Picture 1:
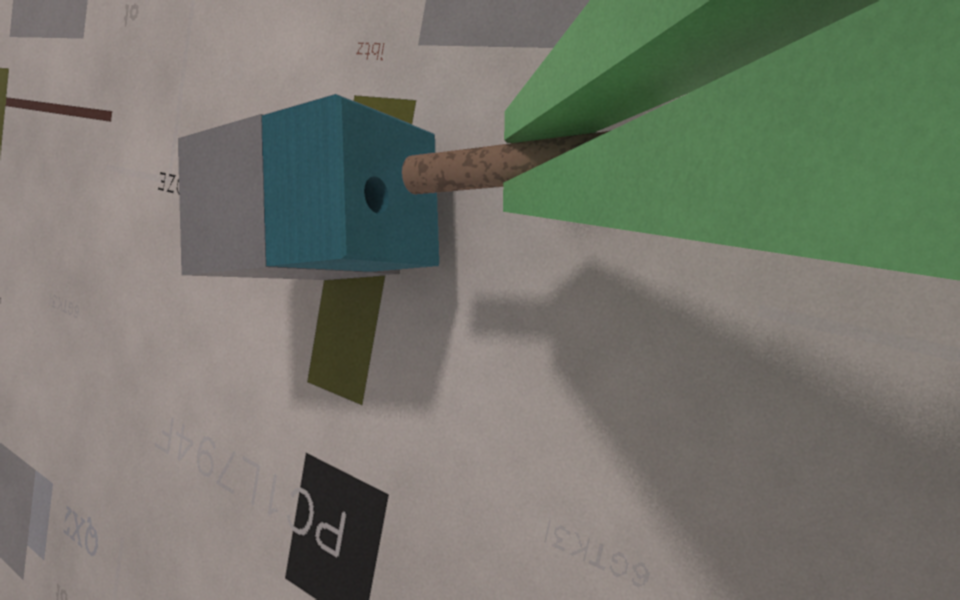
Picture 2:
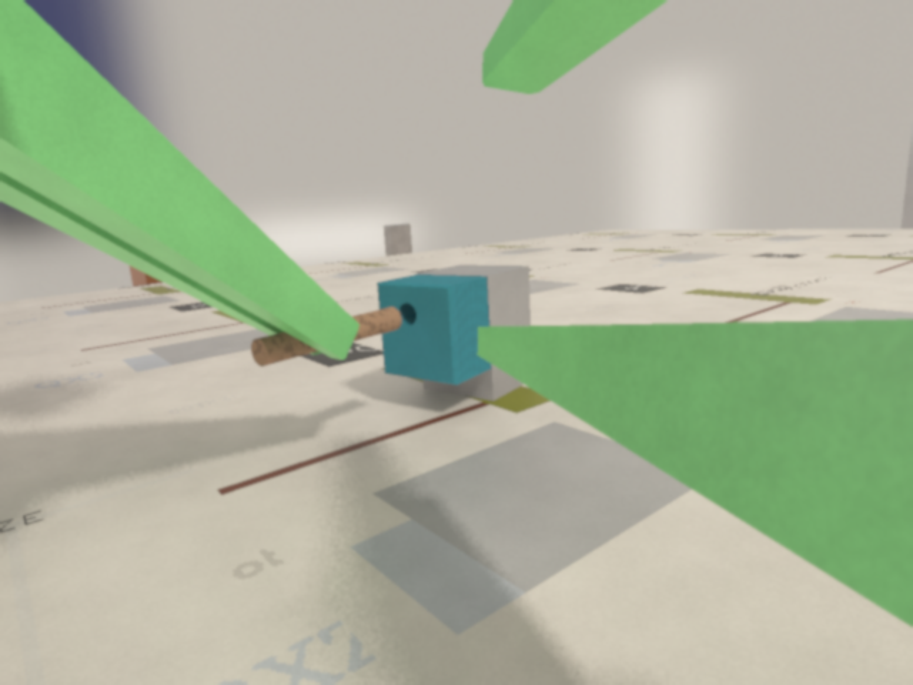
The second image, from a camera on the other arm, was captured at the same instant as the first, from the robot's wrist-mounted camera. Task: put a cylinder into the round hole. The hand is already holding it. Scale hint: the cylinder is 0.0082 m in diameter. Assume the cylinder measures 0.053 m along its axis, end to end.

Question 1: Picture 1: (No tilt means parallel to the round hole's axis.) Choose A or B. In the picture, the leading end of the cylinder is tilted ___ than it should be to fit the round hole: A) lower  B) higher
B
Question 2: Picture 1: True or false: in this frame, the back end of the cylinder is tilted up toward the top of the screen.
False
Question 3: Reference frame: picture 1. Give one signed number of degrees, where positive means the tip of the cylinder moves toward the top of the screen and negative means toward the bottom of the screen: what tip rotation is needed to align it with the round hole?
-3
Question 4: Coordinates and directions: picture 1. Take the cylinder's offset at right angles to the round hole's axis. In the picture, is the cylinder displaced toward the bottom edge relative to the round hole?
No
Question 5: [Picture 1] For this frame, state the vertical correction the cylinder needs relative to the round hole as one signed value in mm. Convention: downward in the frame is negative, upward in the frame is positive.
-2.9 mm
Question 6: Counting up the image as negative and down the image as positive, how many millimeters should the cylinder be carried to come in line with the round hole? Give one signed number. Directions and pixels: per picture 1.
+2.9 mm
